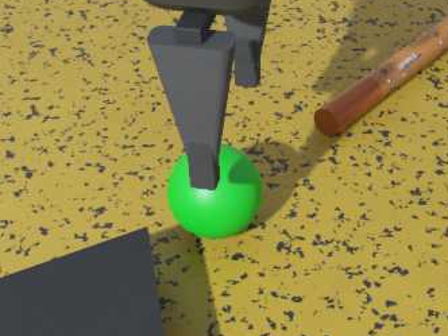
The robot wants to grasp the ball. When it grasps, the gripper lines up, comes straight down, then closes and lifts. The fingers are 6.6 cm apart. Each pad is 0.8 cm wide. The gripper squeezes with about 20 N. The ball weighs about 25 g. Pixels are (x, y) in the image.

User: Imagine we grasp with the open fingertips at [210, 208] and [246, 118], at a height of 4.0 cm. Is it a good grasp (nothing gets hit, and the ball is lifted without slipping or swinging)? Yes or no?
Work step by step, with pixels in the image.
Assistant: Way in: clear.
The fingers overlap it by 0.3 cm from their tips.
They meet a corner or a slope.
That's too steep for friction to hold.
Answer: No
